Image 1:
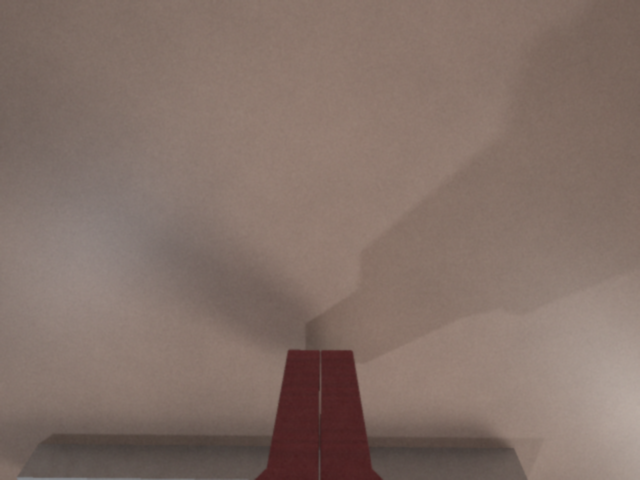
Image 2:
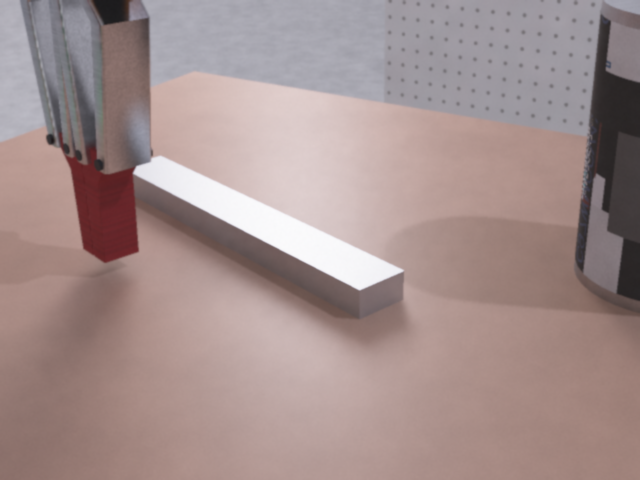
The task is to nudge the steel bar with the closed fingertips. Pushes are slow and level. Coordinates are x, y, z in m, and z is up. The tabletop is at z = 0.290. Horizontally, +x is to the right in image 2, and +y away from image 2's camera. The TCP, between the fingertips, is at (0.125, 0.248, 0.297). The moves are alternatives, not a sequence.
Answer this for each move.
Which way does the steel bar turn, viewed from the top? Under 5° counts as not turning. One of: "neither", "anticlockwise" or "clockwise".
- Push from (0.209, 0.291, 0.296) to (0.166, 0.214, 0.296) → clockwise
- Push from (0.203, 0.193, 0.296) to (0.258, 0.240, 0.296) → anticlockwise
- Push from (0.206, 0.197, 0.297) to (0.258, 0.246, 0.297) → anticlockwise
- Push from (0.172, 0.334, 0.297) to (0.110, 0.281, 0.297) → anticlockwise
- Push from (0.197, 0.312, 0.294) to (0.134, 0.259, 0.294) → anticlockwise
